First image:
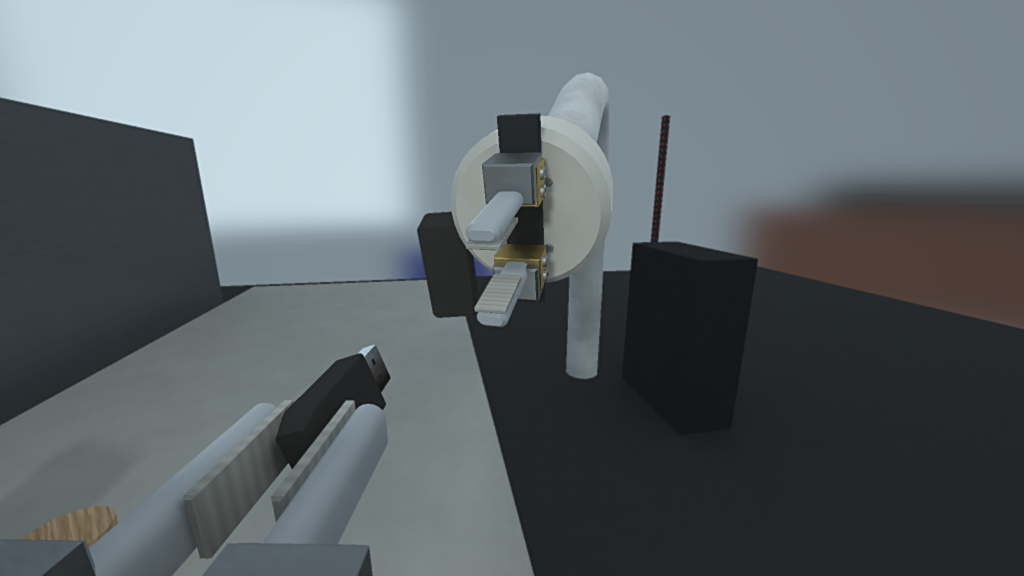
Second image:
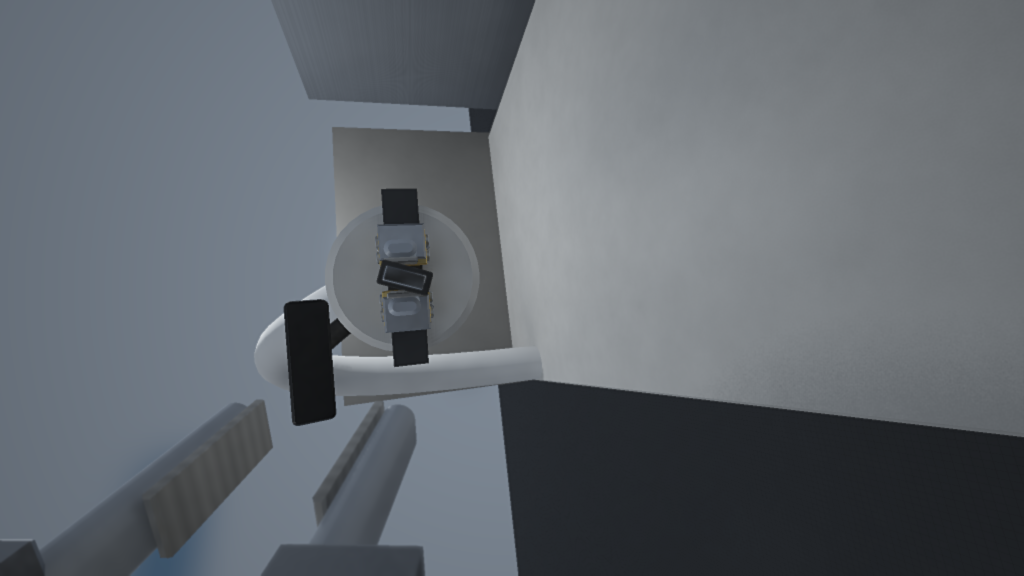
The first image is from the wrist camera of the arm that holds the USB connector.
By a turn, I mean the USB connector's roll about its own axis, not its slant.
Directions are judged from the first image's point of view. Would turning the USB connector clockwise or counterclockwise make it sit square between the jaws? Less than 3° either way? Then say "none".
clockwise

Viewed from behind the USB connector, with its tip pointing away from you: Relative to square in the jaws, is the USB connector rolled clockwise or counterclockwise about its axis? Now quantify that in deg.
counterclockwise, 19°

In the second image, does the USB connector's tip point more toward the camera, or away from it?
toward

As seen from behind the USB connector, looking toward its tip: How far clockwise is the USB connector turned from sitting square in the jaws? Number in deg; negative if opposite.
-19
